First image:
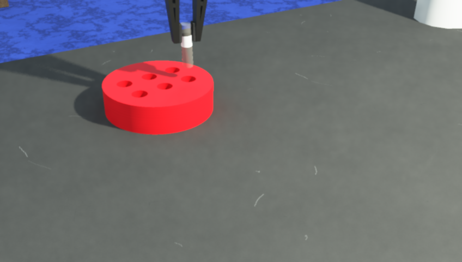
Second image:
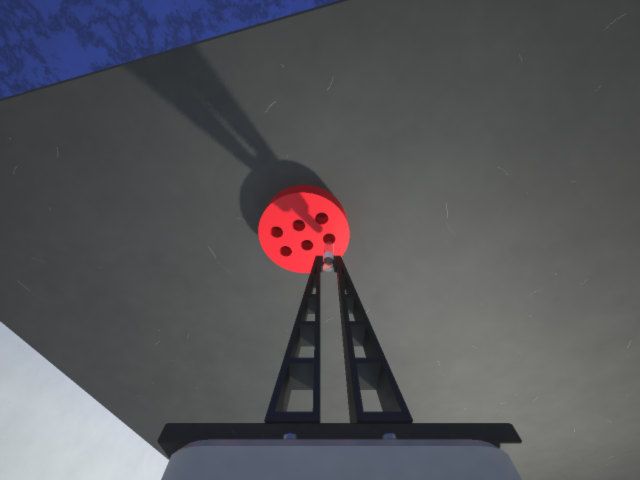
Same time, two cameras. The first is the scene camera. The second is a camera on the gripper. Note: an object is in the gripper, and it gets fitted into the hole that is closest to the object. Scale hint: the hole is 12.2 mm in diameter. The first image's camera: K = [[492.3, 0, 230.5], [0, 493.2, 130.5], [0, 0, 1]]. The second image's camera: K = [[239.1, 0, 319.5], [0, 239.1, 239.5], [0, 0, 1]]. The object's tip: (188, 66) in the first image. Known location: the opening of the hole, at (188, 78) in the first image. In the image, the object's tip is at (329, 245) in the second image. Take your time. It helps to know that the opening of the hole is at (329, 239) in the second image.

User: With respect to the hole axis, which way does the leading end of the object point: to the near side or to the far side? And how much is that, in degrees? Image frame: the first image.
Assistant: 1 degree to the far side
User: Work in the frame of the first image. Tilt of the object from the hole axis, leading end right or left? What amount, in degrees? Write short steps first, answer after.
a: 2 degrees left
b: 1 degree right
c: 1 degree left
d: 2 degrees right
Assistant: Leading end at (188, 66)
30 mm back along its center line: (185, 29)
If it were straight, that would be at (187, 29)
The difference has a component of 1.5 px left
At about 1.33 px/mm, that's 1.5 / 1.33 = 1.1 mm
Its back end leans asin(1.1 / 30) = 2° that way, so its leading end points right
Answer: d
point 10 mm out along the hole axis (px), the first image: (188, 67)
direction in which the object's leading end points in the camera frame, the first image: [0.02, 0.86, 0.52]
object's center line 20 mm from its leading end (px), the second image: (328, 257)
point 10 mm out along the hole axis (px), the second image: (329, 244)
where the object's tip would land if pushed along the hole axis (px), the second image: (328, 239)
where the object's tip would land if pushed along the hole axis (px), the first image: (188, 79)
